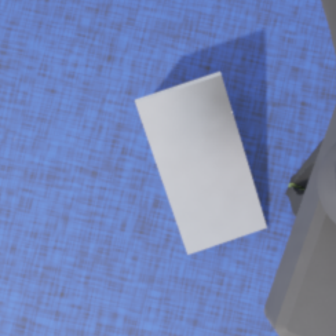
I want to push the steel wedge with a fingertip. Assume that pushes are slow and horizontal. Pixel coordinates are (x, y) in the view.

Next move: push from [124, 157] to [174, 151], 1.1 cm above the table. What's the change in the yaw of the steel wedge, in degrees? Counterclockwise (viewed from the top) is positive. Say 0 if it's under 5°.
0
